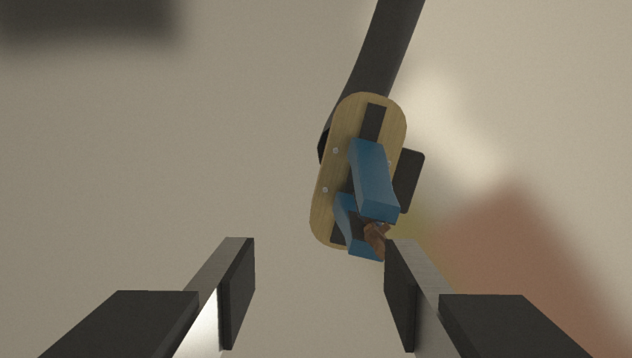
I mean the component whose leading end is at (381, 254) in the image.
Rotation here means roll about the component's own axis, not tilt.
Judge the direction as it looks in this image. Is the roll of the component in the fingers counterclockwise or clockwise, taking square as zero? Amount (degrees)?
32 degrees clockwise
